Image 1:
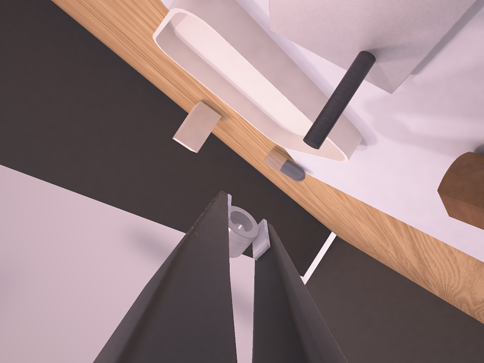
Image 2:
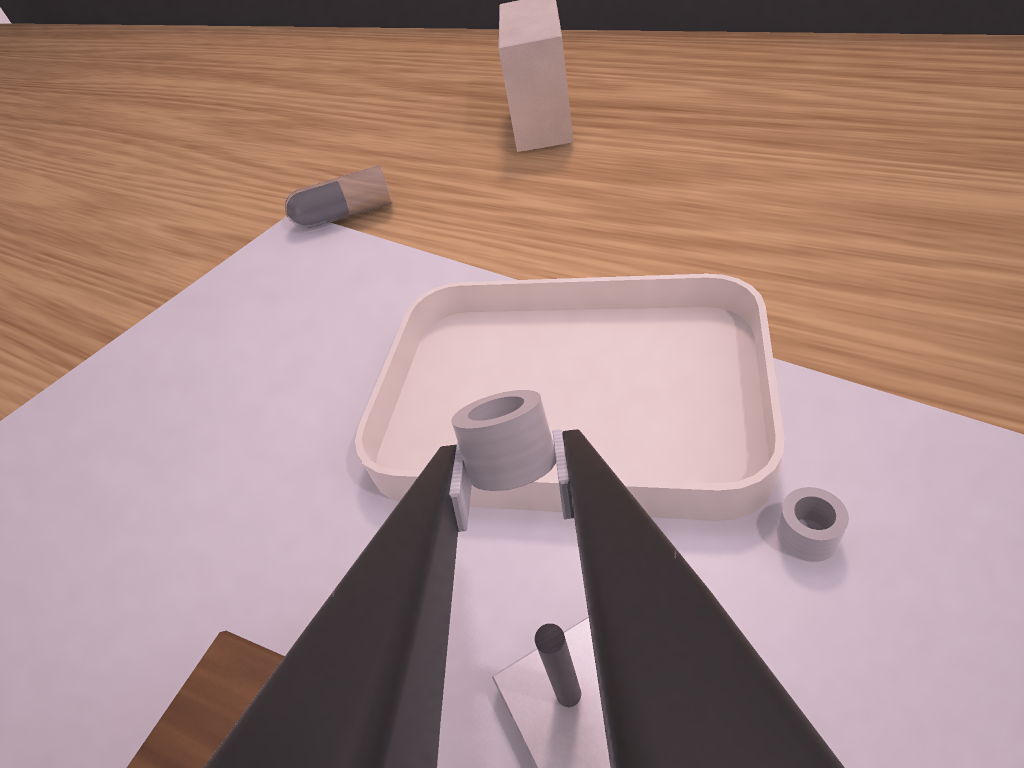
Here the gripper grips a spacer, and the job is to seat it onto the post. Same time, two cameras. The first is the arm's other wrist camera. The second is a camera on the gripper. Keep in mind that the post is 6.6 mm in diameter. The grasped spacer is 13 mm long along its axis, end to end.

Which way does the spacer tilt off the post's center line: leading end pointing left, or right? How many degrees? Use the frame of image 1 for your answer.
right, 5°
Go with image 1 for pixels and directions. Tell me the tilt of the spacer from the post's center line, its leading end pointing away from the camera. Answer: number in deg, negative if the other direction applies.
-29
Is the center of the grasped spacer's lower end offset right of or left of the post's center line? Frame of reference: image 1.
left
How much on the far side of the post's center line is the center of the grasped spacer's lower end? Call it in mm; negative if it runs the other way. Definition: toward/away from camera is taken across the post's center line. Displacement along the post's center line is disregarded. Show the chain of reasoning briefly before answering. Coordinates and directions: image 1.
Image 1: leading end at [241, 221], post at [311, 144]
Image 2: leading end at [513, 469], post at [549, 638]
Let g be the gap along the axis, d the offset away from image 1's camera, and s the offset to the right in image 1
s ≈ -6.3 mm
In image 1 it looks 40.7 mm out along the axis: 0.97 g + 0.26 d + 0.01 s = 40.7
In image 2 it looks 30.8 mm out along the axis: 0.38 g + 0.92 d - 0.11 s = 30.8
Solving: g = 37.4 mm, d = 17.3 mm
Final answer: 17.3
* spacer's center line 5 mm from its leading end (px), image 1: [235, 228]
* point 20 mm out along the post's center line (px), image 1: [280, 191]
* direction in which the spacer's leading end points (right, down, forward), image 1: [0.52, -0.72, -0.46]
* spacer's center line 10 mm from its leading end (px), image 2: [500, 422]
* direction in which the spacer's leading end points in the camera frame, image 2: [0.26, 0.92, 0.29]
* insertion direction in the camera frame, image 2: [0.17, 0.67, 0.72]
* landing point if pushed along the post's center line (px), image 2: [541, 560]
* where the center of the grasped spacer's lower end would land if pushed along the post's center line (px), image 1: [290, 144]
